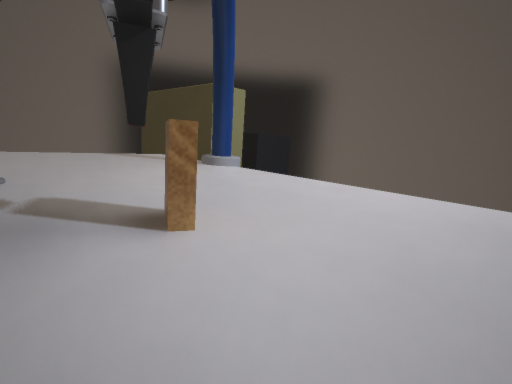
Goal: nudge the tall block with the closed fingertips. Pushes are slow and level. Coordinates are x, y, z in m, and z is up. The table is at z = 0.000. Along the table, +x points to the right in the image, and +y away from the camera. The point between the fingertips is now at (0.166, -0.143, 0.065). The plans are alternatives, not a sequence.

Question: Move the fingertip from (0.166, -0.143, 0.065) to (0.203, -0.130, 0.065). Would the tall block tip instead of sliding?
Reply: Yes.

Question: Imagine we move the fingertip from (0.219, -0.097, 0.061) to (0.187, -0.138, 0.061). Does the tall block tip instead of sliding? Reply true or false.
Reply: true

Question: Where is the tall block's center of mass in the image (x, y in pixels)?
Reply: (179, 172)

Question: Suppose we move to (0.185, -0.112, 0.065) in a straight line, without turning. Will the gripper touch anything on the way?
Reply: Yes
